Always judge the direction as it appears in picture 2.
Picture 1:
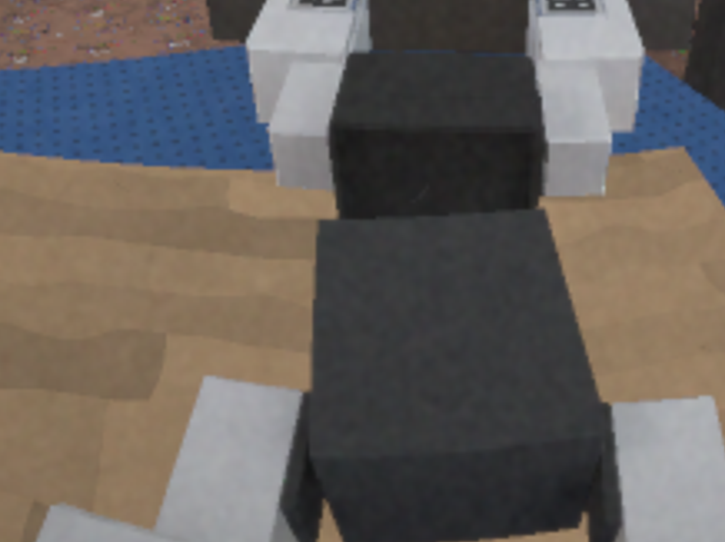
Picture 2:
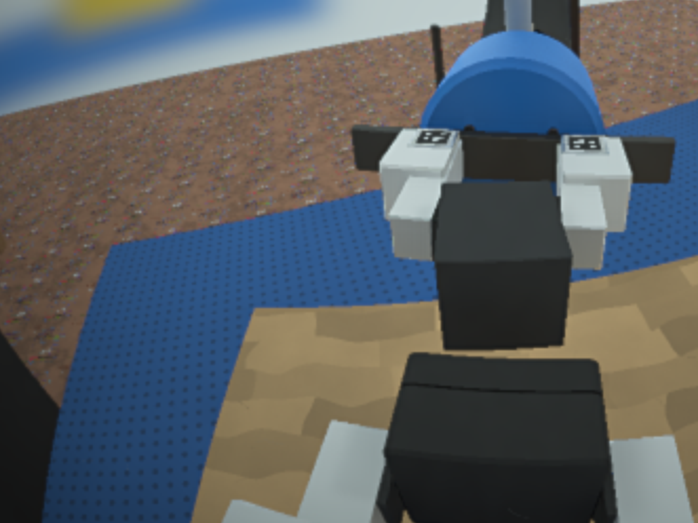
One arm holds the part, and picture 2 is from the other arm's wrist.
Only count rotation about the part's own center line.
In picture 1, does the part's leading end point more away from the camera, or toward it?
Away
